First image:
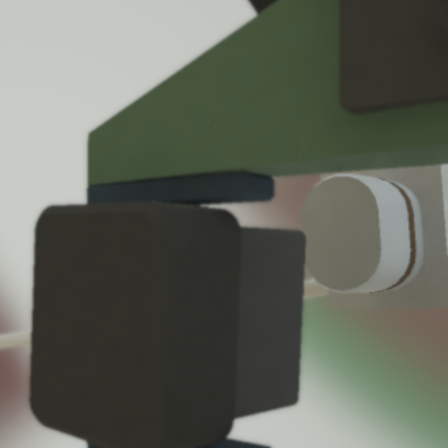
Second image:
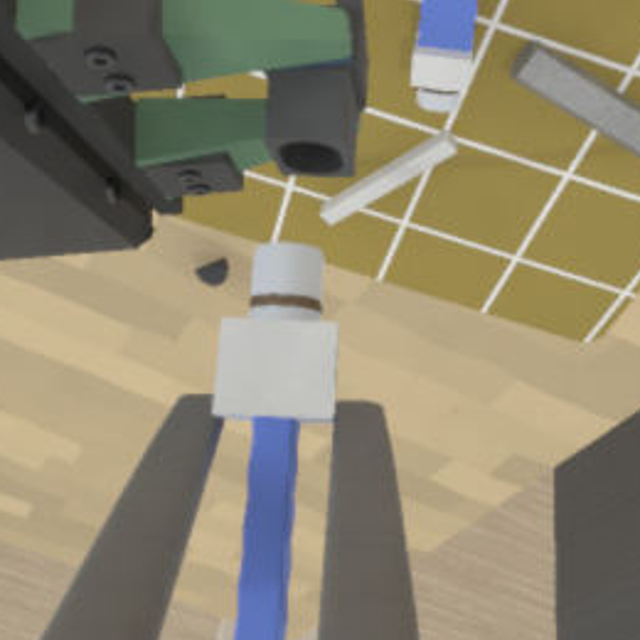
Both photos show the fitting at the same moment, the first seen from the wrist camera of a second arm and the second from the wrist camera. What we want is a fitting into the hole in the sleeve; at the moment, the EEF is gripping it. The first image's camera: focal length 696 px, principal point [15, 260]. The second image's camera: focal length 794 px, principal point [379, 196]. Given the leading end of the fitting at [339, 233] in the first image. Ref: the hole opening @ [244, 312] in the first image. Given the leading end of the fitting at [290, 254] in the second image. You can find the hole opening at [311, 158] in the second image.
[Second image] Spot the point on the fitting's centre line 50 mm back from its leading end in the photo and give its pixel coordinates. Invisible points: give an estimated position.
[263, 622]

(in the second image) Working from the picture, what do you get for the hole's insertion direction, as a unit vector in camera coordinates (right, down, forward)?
[0.04, -0.95, 0.31]

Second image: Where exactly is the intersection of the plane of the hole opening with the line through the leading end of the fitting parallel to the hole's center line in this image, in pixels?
[299, 138]

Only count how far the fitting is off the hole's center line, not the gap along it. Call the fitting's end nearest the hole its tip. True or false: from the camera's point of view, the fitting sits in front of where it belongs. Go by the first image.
True

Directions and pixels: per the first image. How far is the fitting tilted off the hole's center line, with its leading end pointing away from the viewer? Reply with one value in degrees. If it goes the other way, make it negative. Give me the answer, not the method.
0

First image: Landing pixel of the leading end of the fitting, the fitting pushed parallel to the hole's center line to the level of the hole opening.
[252, 227]

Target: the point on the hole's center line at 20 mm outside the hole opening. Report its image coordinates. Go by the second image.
[303, 274]

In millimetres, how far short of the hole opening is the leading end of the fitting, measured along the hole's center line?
19.1 mm

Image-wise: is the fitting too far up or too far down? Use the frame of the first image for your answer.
Too far up

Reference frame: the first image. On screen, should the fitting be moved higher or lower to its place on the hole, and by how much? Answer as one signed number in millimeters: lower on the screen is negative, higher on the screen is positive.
-9.1 mm

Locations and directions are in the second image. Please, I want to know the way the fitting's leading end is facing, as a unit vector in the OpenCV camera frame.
[0.04, -0.95, 0.31]

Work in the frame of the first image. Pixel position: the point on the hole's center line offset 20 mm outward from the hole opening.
[335, 306]

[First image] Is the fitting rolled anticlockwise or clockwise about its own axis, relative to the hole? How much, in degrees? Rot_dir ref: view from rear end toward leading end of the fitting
clockwise, 6 degrees

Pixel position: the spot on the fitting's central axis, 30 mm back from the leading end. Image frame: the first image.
[436, 239]
